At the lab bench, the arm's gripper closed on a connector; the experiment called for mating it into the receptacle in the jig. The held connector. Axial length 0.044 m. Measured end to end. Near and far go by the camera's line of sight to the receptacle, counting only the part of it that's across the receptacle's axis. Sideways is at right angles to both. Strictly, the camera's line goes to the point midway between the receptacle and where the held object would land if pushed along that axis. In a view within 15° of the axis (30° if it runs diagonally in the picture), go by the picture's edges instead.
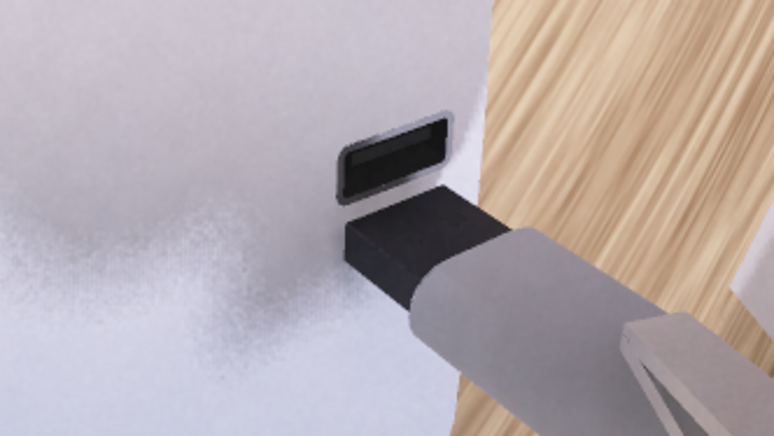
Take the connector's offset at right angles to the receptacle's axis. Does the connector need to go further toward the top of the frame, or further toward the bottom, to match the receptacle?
Further toward the top

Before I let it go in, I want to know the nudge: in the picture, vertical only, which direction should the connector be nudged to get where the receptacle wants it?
Up

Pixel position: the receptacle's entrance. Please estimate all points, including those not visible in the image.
(396, 157)

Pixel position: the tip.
(394, 221)

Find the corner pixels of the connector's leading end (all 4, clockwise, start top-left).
(343, 221), (443, 182), (440, 220), (342, 261)

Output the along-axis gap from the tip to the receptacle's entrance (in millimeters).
2 mm

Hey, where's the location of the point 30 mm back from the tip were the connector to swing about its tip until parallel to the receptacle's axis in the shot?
(618, 382)

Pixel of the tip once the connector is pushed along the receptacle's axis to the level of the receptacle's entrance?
(379, 210)
